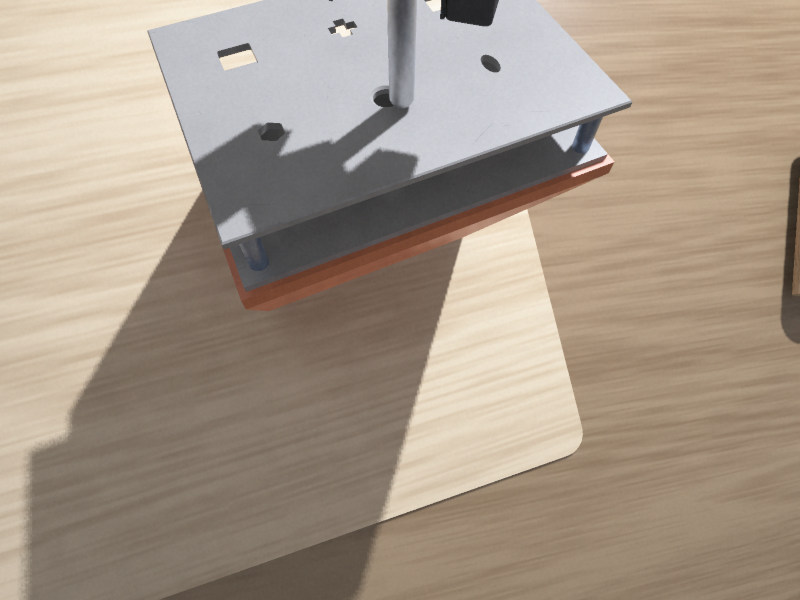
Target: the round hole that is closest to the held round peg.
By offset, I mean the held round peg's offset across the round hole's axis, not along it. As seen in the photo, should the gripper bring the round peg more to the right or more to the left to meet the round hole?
It should bring it more to the left.

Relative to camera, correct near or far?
Far
